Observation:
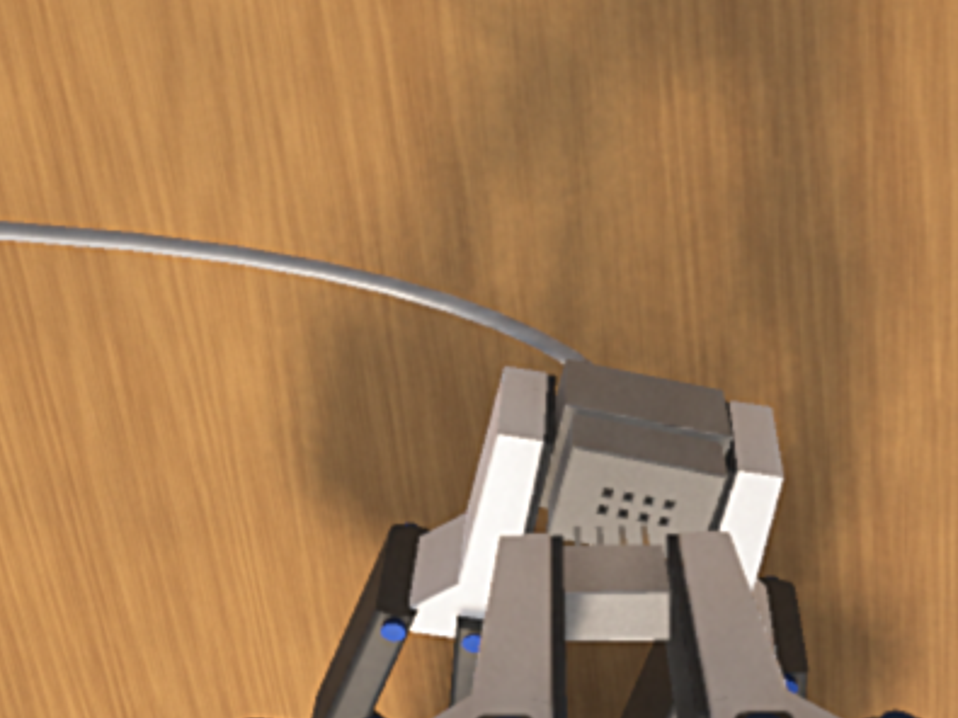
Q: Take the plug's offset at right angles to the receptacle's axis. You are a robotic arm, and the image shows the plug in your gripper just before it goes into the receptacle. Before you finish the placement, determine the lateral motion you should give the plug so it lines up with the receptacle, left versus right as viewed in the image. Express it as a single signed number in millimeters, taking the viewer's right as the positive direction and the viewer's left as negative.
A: +4.5 mm

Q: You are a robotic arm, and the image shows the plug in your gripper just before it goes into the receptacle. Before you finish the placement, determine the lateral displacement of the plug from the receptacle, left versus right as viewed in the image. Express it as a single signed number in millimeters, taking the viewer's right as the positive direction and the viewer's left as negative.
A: -4.5 mm

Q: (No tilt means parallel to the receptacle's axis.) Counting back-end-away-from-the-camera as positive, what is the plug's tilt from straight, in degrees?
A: -9 degrees

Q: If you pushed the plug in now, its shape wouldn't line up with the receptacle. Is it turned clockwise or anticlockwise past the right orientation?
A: It's turned anticlockwise past it.

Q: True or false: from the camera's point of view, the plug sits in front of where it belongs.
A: True

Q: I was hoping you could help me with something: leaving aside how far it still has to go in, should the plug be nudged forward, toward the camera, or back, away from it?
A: back

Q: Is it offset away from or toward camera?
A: Toward
